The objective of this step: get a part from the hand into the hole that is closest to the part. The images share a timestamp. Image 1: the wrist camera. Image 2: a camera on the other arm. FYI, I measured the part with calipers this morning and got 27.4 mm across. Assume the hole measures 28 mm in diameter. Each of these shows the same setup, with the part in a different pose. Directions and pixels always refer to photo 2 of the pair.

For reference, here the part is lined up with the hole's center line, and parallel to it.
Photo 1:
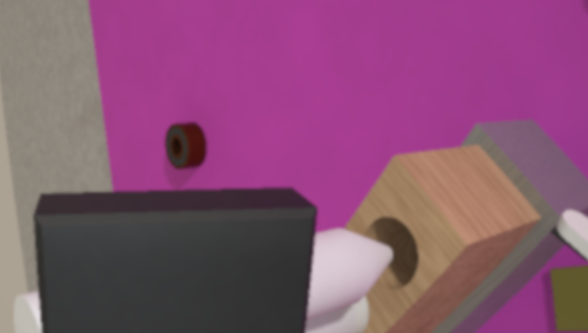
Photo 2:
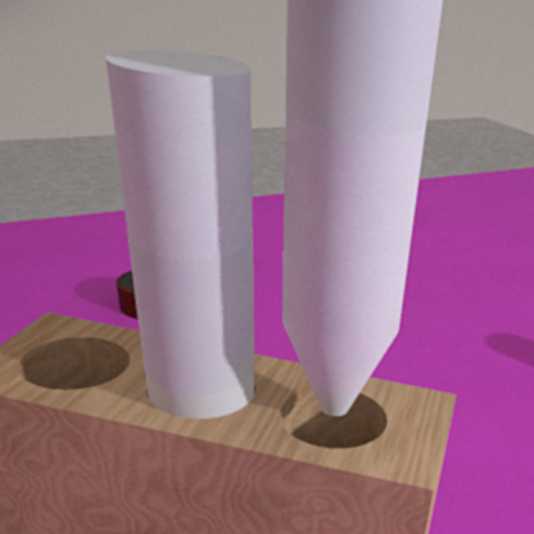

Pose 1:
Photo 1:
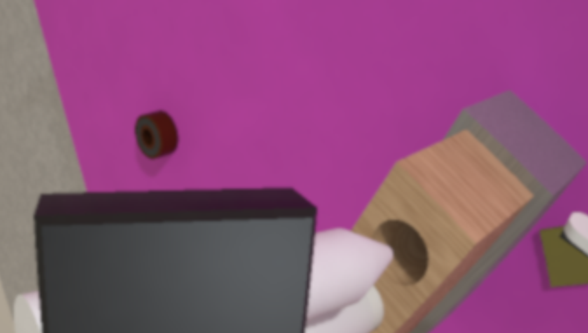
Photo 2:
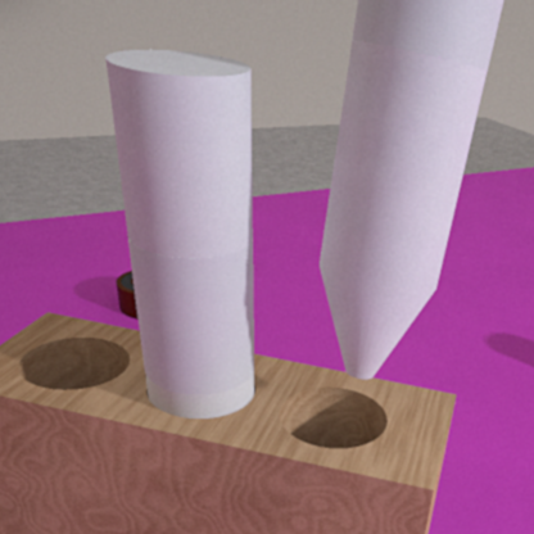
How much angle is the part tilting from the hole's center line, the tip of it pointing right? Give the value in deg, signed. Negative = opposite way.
-5.0
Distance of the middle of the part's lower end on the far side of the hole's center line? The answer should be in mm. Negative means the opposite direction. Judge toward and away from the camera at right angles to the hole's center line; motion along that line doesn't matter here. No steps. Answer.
0
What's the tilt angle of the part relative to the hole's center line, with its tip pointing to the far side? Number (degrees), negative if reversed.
-8.7
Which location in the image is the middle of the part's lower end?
x=359, y=373
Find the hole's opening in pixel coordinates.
x=333, y=416
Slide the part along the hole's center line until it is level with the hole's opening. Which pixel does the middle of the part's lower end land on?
x=355, y=418

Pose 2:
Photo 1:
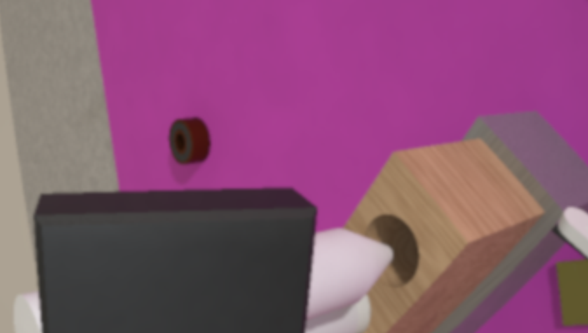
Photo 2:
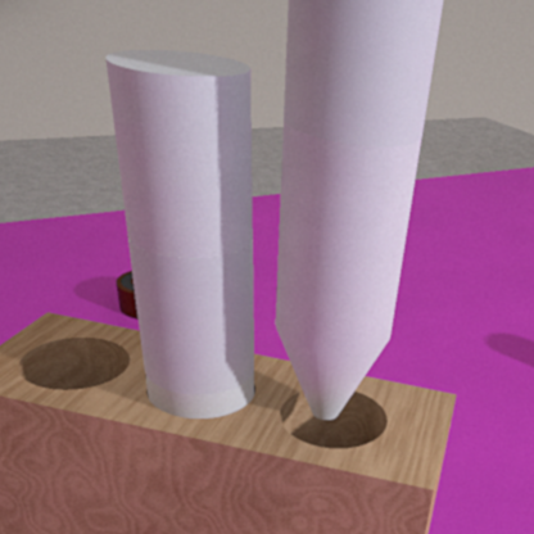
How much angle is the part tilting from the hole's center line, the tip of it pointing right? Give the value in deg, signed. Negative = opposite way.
-1.6
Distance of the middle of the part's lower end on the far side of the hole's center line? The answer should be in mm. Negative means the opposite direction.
+1
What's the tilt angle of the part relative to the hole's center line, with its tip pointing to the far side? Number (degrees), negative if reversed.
+0.1
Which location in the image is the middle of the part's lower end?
x=325, y=412
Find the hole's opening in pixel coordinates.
x=333, y=416
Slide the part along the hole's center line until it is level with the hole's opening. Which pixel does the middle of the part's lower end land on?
x=325, y=413

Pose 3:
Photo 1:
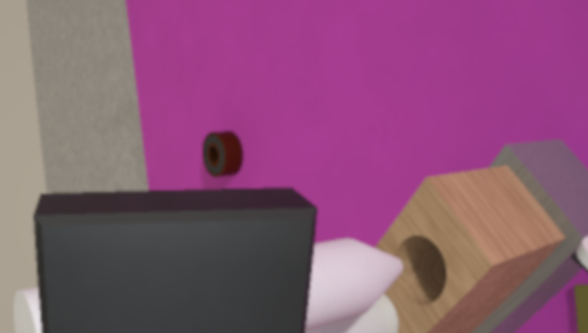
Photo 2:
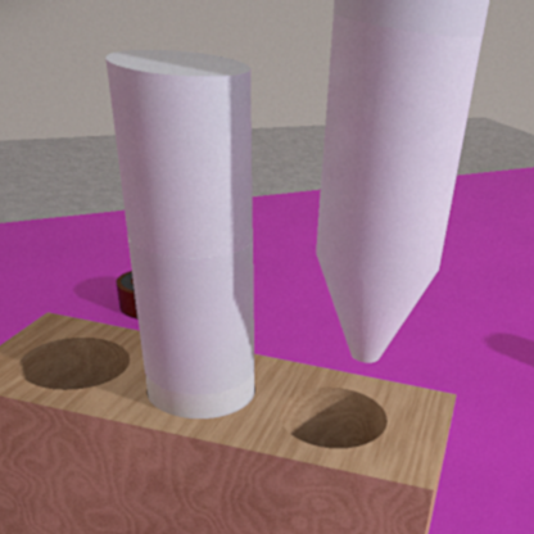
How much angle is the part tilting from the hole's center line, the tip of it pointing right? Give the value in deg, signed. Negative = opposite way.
-1.4
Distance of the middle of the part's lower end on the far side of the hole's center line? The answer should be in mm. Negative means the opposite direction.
0
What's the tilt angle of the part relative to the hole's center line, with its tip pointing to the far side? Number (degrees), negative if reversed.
-0.5
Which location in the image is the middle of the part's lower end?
x=365, y=355
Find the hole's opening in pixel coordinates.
x=333, y=416
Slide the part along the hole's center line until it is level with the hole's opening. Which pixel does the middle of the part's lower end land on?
x=358, y=418

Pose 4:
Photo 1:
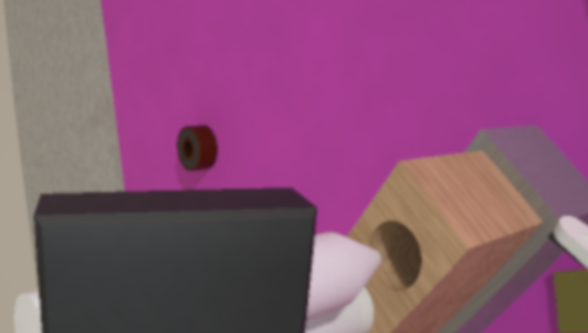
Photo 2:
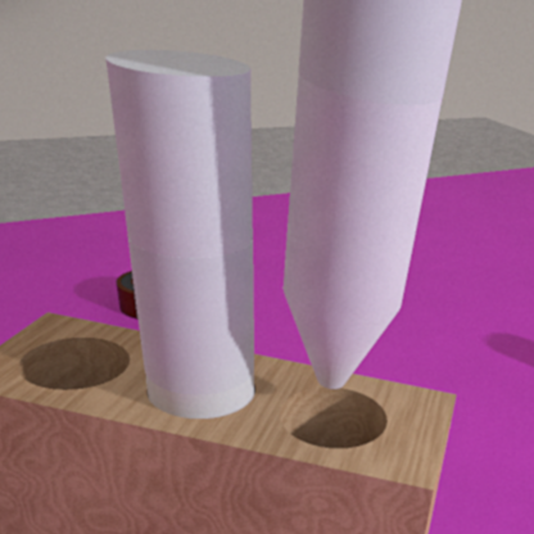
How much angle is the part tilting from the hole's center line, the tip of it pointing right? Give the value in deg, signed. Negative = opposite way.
-3.1
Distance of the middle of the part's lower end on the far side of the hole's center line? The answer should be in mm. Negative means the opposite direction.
+3
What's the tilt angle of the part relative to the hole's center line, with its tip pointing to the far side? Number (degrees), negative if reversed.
+3.2
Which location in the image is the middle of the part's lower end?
x=331, y=381
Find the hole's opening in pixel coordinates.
x=333, y=416
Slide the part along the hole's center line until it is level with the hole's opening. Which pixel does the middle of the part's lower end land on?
x=329, y=409

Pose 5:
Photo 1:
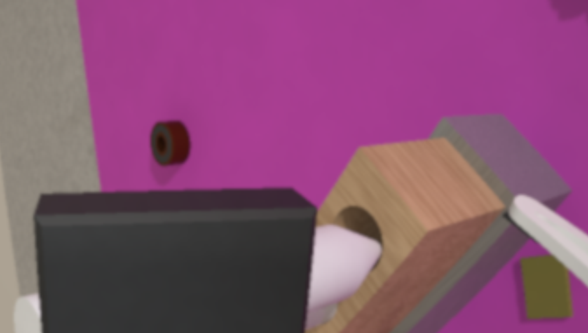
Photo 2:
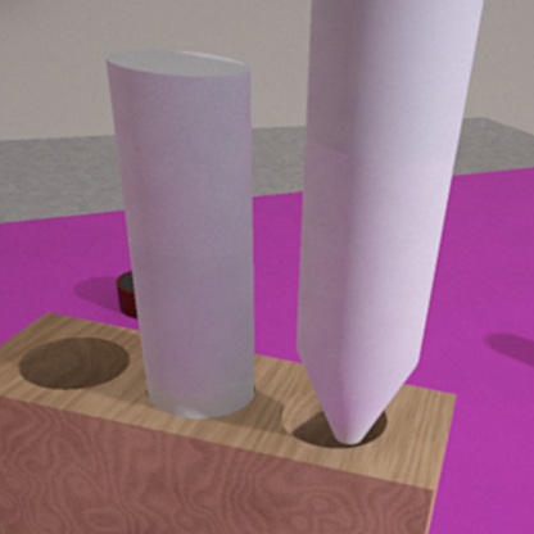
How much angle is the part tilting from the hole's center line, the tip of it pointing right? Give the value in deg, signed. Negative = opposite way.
-0.8
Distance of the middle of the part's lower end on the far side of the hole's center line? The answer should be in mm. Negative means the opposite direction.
-11
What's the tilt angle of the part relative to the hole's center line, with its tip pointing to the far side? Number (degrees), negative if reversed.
+2.2
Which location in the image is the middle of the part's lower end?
x=348, y=435
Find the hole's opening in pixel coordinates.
x=333, y=416
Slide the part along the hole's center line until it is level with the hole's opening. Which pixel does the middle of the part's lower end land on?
x=347, y=441
